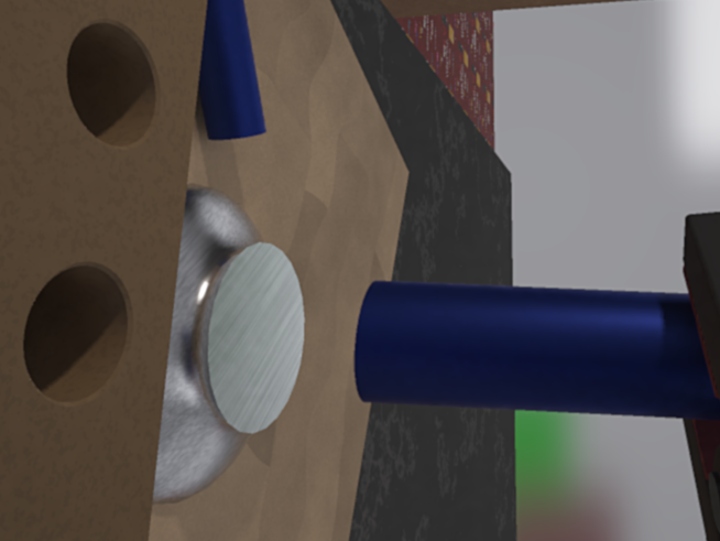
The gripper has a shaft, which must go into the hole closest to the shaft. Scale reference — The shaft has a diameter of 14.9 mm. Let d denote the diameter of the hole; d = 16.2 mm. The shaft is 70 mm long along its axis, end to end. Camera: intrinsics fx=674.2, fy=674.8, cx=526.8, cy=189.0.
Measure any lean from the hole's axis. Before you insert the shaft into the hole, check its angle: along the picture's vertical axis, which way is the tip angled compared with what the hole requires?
Up
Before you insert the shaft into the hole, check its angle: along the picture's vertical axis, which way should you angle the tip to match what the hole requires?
Down
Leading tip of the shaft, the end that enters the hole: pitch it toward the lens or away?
Away
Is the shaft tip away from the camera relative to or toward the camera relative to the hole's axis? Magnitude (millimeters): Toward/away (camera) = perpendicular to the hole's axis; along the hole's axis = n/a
7 mm away
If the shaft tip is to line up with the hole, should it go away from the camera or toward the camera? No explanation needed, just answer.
Toward
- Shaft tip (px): (372, 340)
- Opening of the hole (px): (84, 332)
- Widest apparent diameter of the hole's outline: 139 px
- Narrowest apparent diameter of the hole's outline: 101 px
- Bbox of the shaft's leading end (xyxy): [353, 280, 388, 402]
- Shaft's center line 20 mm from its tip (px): (532, 347)
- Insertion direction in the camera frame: [-0.99, 0.04, 0.12]
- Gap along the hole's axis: 34 mm
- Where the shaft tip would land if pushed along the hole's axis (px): (121, 343)
